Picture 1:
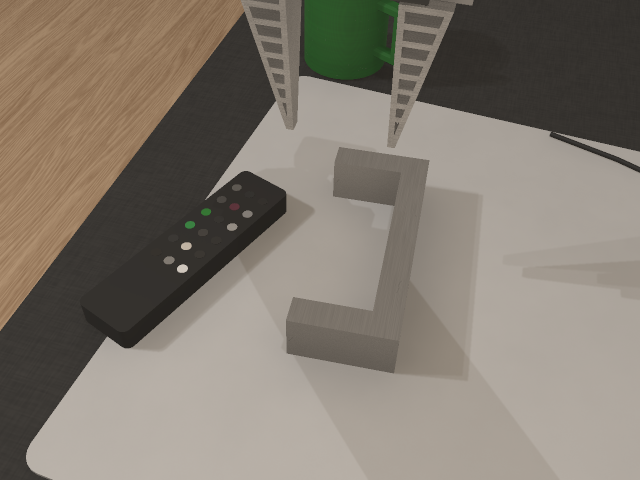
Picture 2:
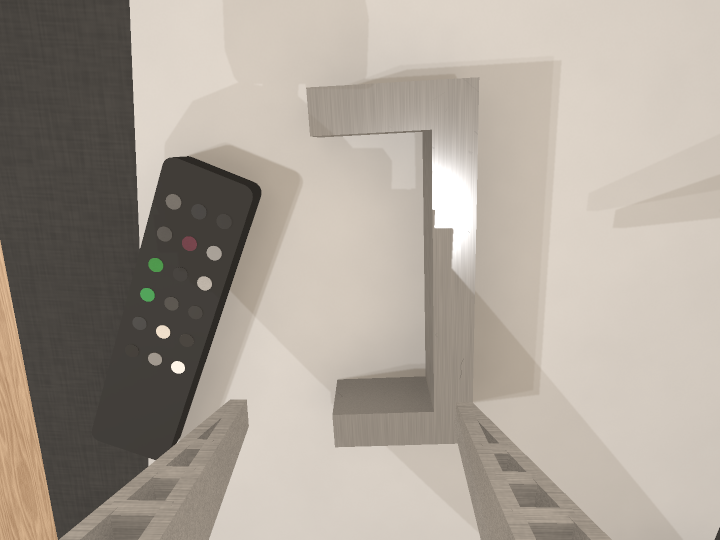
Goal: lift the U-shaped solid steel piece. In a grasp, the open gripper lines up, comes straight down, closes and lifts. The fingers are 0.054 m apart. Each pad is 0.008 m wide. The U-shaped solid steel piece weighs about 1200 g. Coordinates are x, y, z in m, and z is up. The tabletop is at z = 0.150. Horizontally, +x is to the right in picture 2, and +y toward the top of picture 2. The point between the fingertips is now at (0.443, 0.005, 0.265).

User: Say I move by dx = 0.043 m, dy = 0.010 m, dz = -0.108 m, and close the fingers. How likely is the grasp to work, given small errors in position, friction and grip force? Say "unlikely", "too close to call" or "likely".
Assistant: likely
